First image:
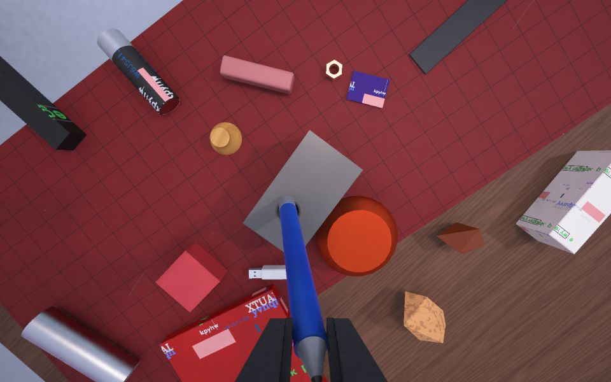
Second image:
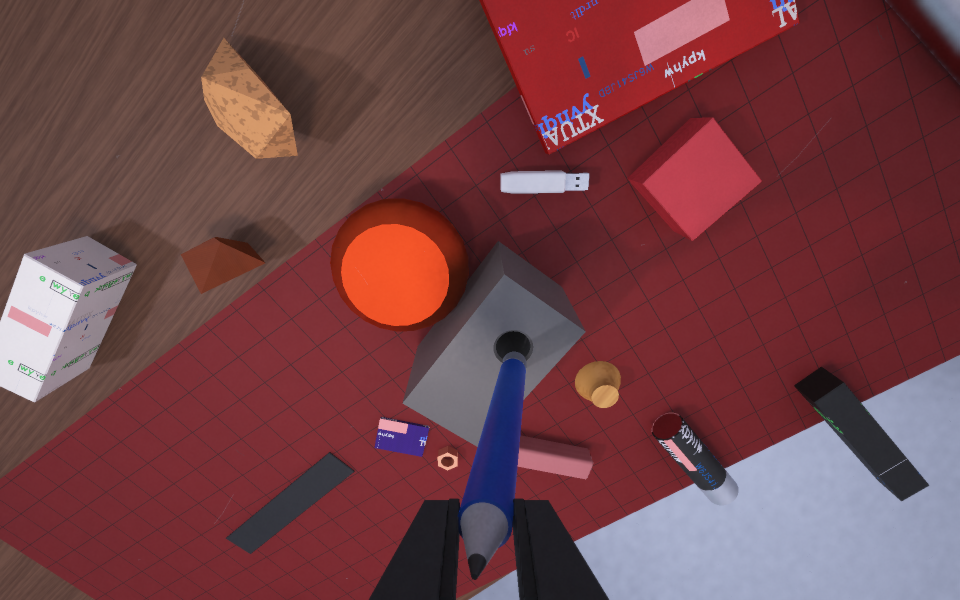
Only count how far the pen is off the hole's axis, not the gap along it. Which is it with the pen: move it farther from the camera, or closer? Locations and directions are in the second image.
Move it closer to the camera, 7 mm.
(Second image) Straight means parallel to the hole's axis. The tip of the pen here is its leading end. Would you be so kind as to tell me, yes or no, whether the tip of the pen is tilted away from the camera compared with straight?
Yes
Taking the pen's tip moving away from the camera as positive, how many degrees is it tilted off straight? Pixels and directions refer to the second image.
15.1°
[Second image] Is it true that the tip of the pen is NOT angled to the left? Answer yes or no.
yes
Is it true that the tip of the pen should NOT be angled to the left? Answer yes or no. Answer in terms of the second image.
no
